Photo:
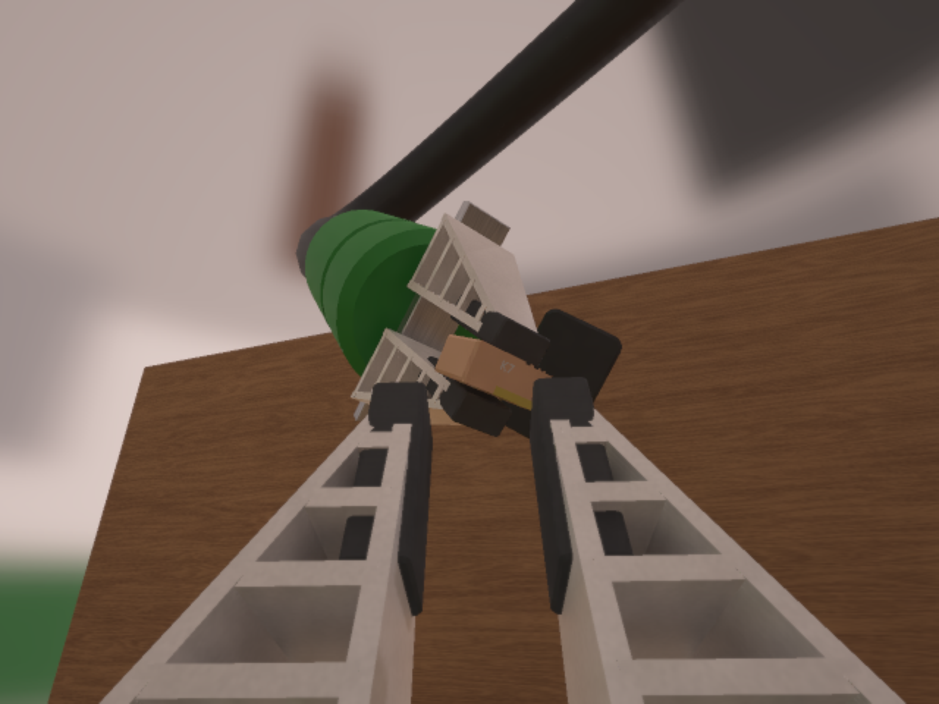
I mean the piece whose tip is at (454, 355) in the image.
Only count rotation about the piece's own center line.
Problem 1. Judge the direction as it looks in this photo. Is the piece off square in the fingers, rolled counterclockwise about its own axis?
Yes
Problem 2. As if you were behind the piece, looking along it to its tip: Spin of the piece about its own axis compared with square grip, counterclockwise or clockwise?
Clockwise
